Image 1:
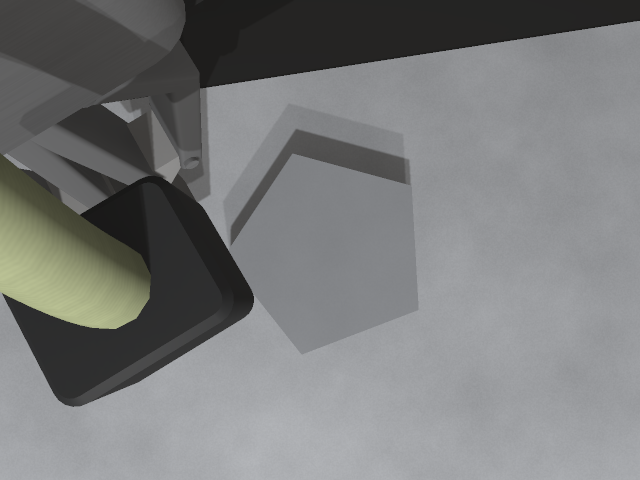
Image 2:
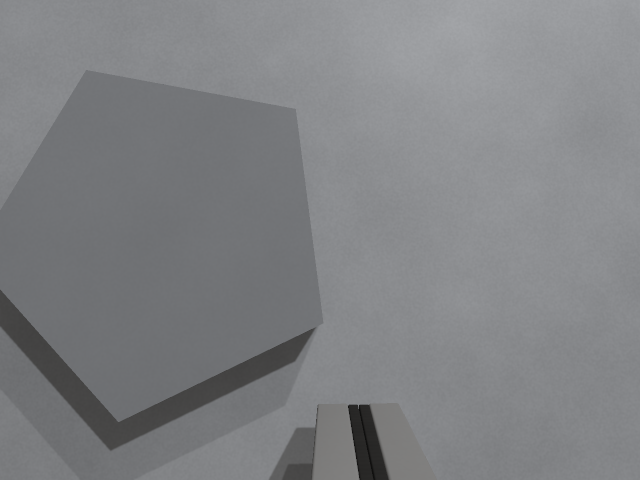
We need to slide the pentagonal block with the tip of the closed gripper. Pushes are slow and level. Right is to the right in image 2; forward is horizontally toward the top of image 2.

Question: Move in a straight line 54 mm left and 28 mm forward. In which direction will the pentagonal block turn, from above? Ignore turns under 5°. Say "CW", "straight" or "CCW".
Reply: CW
